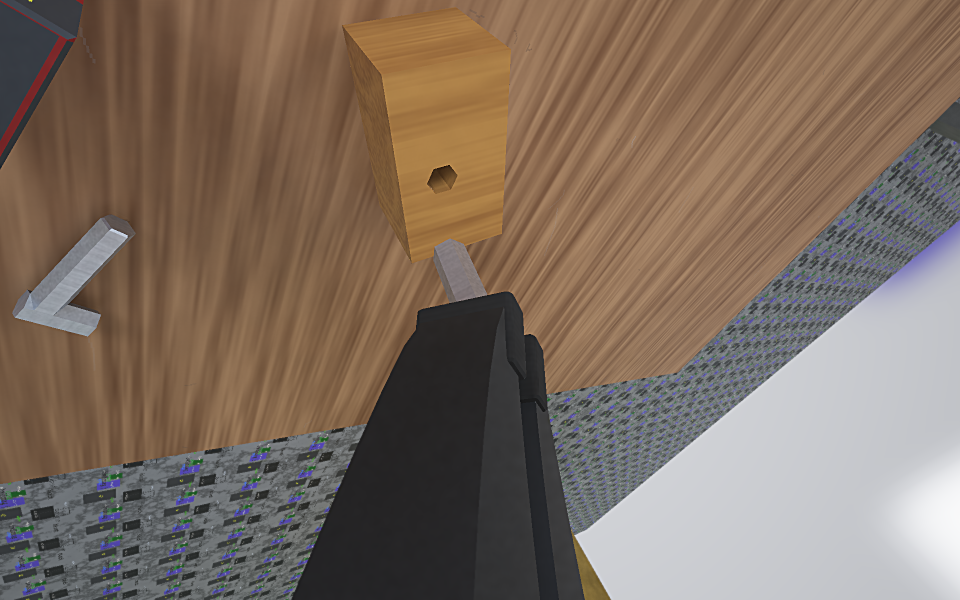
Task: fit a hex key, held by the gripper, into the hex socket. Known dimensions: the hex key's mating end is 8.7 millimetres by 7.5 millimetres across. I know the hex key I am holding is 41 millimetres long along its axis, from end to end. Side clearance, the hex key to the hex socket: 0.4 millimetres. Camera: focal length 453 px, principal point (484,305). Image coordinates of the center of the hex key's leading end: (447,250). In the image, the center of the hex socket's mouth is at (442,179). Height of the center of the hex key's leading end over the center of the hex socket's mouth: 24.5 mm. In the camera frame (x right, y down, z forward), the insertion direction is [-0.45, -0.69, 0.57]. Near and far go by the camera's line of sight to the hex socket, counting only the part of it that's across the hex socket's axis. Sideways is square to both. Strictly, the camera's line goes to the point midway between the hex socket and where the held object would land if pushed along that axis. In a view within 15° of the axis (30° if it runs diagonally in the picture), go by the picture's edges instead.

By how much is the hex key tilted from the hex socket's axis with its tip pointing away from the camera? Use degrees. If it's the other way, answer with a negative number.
5
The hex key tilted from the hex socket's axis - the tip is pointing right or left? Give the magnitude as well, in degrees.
Right, 7 degrees
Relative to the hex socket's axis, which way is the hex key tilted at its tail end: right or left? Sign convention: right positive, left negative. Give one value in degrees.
-7
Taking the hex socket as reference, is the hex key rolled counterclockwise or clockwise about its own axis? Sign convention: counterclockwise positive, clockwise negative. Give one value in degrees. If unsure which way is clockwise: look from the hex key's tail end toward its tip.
21
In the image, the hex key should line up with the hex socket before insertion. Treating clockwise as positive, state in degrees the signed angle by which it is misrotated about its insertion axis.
-21°
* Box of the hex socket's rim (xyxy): [427, 165, 456, 193]
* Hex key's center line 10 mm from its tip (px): (459,277)
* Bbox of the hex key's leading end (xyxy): [435, 239, 460, 261]
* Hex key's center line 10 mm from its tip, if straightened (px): (464,276)
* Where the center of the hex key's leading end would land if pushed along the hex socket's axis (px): (413,196)
